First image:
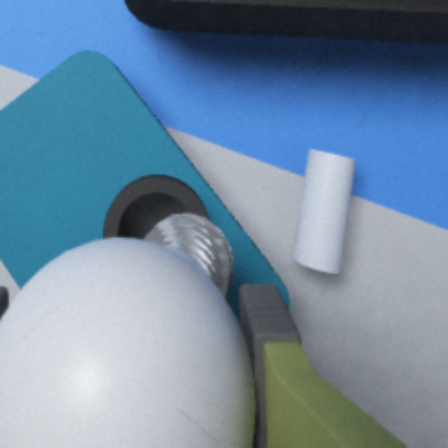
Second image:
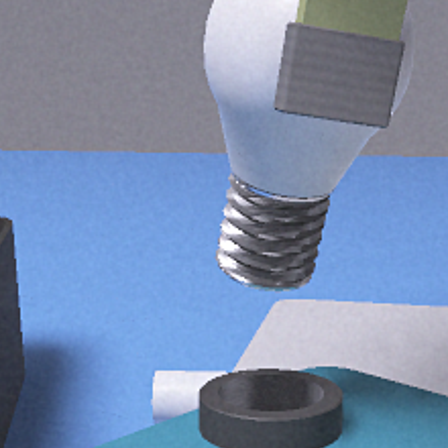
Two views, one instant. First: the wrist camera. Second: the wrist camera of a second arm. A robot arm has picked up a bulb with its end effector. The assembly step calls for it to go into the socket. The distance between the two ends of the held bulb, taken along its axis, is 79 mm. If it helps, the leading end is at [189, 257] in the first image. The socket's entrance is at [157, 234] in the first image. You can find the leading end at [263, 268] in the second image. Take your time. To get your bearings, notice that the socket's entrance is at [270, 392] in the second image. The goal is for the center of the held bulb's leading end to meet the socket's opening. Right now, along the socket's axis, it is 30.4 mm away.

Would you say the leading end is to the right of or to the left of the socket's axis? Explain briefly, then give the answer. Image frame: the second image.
Leading end at [263, 268], socket at [270, 392]
Gap along the axis ≈ 30.4 mm
Pushed straight in, it lands at [262, 379]
Its miss has a component of 8.4 px to the left
Scale that way ≈ 3.8 px/mm
Offset = 8.4 / 3.8 = 2.2 mm
So: Left

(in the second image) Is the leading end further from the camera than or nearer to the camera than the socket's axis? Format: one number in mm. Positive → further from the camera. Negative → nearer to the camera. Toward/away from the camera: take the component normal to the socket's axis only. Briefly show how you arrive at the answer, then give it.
The second image: leading end at [263, 268], socket at [270, 392]
The first image: leading end at [189, 257], socket at [157, 234]
Let g be the gap along the axis, d the offset away from the second image's camera, and s the offset to the right in the second image
s ≈ -2.2 mm
In the second image it looks 31.7 mm out along the axis: 0.94 g + 0.35 d = 31.7
In the first image it looks 9.6 mm across the axis (right is positive): 1.0 d - 0.1 s = 9.6
Solving: g = 30.2 mm, d = 9.4 mm
So: +9.4

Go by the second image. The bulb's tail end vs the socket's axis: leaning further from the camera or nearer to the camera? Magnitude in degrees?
Nearer, 14°
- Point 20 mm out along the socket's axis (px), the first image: [156, 249]
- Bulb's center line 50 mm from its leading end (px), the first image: [128, 365]
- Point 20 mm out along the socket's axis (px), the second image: [271, 317]
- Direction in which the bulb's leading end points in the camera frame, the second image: [-0.17, 0.79, 0.58]
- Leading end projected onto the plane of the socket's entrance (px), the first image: [185, 233]

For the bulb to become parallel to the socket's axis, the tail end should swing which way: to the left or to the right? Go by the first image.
Right
